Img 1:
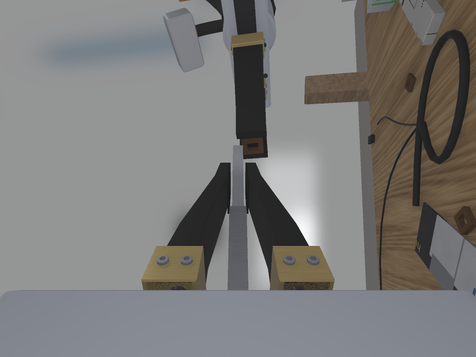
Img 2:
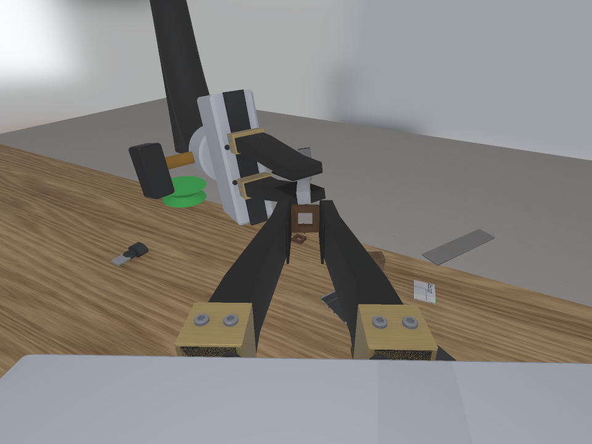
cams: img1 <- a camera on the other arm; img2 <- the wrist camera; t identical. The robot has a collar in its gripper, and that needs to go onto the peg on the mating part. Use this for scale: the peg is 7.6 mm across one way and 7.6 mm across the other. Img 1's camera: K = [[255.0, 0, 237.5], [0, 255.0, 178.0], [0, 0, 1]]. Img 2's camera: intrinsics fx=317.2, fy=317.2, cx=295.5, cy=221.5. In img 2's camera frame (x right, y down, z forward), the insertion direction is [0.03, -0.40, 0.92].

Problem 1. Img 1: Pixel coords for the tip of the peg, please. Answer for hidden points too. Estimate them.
(237, 148)
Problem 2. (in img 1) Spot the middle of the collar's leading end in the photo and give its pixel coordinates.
(252, 147)
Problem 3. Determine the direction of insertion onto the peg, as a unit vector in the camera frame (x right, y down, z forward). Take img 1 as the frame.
[0.00, 0.81, -0.58]
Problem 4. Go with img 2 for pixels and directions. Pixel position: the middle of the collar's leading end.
(305, 217)
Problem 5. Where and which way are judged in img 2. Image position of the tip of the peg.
(303, 198)
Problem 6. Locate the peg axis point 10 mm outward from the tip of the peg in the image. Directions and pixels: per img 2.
(303, 204)
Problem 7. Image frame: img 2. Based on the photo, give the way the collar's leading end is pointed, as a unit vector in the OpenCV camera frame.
[0.00, -0.40, 0.92]
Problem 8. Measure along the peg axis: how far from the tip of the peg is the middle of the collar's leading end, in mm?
1.1 mm
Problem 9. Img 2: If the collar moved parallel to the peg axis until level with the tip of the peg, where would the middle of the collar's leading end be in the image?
(305, 216)
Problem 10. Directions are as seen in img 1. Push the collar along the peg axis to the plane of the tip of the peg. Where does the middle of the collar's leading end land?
(252, 148)
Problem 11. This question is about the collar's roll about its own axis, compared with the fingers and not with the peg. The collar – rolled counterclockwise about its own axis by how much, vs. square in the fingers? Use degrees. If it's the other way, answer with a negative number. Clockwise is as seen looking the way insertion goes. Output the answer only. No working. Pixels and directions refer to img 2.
0
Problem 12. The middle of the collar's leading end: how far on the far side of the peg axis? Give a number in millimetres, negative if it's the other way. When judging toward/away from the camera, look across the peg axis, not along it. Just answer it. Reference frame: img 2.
11.6
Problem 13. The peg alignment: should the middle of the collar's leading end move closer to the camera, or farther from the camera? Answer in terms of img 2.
closer
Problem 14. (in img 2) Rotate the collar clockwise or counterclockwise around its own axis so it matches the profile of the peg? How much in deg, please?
7° counterclockwise
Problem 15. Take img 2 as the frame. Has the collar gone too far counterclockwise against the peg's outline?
No
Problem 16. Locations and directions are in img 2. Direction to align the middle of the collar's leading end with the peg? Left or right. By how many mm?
1.1 mm left
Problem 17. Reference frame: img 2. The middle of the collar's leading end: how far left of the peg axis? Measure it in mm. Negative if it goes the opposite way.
-1.1
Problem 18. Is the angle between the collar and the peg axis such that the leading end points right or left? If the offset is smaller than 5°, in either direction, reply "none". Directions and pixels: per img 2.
none
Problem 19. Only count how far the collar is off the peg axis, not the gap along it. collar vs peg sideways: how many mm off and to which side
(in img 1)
11.7 mm, right
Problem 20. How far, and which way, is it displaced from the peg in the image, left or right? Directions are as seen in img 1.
11.7 mm right
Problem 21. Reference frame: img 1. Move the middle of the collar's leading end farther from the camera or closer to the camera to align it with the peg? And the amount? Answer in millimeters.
0.1 mm farther
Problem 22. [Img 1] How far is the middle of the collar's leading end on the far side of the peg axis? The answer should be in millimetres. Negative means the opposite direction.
-0.1
